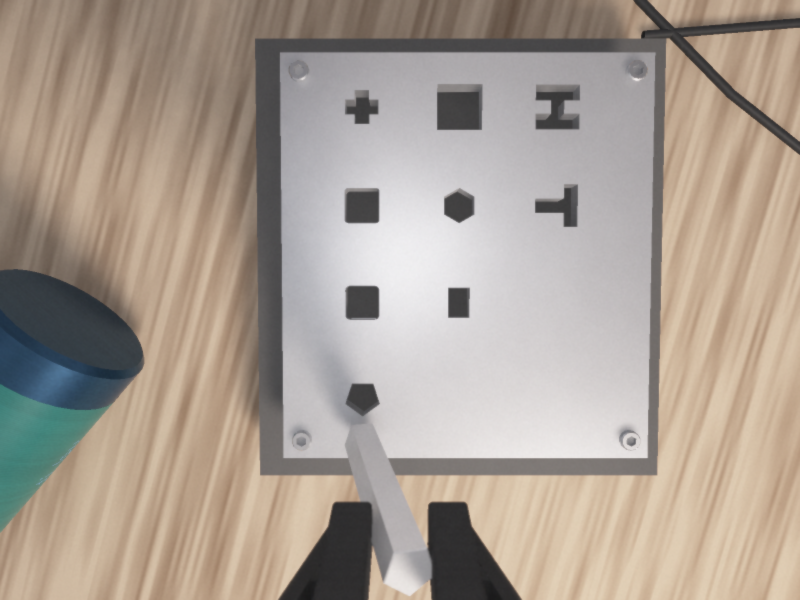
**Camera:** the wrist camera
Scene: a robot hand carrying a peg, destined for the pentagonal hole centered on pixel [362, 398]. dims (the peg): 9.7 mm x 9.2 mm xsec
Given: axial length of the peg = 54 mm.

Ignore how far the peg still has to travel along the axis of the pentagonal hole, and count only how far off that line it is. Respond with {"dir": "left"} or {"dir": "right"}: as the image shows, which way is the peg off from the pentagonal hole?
{"dir": "right"}

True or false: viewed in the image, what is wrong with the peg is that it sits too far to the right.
True

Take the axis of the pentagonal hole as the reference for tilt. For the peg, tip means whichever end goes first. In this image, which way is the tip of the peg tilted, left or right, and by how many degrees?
Left, 15.0 degrees

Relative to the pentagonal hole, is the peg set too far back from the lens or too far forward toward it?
Too far back from the lens, 9.4 mm.

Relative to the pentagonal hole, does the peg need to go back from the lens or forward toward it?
Forward toward the lens, 9.4 mm.

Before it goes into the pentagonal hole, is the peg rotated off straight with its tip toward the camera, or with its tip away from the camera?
It's rotated with its tip toward the camera.
